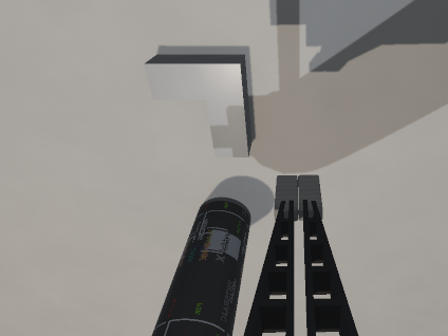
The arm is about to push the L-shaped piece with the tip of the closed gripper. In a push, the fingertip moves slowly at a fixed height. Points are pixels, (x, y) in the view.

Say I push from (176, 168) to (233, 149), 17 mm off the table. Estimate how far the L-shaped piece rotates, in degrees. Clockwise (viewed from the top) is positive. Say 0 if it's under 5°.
-17
